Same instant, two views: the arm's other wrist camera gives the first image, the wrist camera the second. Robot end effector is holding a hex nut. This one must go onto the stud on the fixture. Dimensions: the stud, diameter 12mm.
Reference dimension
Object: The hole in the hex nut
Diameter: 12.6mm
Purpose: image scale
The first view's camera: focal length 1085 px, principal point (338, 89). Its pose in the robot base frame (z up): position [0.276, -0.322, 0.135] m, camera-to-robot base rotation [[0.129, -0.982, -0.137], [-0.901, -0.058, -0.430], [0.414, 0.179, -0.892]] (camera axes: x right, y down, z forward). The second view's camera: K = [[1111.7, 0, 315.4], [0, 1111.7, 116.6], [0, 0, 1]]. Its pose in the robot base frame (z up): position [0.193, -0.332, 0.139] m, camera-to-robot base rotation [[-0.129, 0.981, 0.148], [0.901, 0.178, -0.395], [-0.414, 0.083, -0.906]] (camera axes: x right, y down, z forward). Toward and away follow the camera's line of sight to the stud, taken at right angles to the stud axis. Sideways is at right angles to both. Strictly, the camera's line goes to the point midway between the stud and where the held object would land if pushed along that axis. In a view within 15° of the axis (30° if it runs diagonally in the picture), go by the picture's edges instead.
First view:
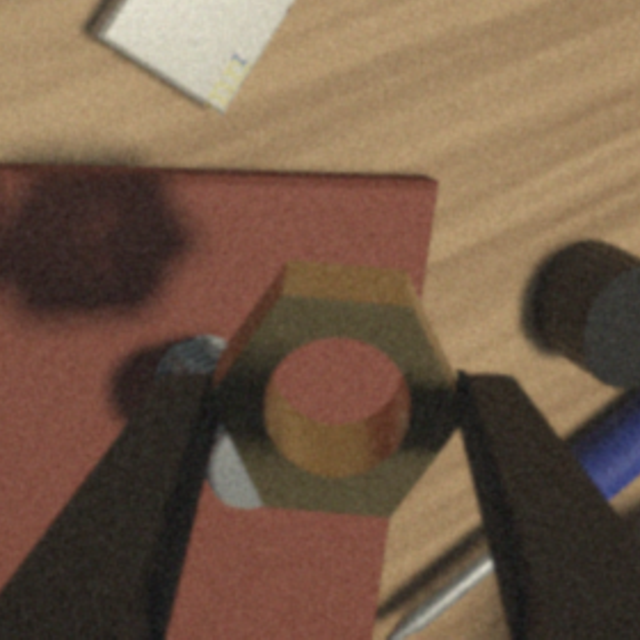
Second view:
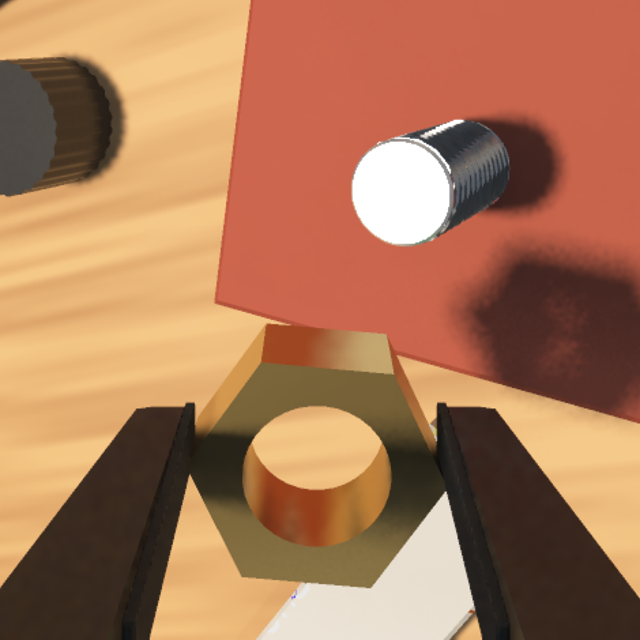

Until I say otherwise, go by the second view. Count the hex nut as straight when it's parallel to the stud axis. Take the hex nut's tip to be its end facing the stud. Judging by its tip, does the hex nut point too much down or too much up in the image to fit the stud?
up
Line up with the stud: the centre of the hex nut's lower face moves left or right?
Right
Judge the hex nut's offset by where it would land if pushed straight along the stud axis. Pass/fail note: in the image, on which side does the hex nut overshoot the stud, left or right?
Left
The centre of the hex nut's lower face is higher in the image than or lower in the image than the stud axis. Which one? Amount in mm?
Lower, 19.5 mm
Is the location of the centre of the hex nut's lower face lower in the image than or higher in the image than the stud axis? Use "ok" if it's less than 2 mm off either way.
Lower
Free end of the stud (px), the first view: (259, 462)
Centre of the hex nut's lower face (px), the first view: (337, 361)
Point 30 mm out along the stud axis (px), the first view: (378, 628)
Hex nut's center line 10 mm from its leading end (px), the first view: (337, 407)
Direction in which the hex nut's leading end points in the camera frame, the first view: [0.00, -0.14, 0.99]
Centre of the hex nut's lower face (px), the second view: (316, 426)
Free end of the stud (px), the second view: (400, 193)
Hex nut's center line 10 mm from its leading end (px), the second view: (316, 476)
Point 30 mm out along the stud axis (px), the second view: (272, 246)
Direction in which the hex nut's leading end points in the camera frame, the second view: [0.00, -0.14, 0.99]
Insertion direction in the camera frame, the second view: [0.41, -0.08, 0.91]
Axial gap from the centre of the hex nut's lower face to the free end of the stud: 17.7 mm
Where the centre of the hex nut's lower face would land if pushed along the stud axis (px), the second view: (384, 371)
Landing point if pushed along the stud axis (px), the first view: (270, 296)
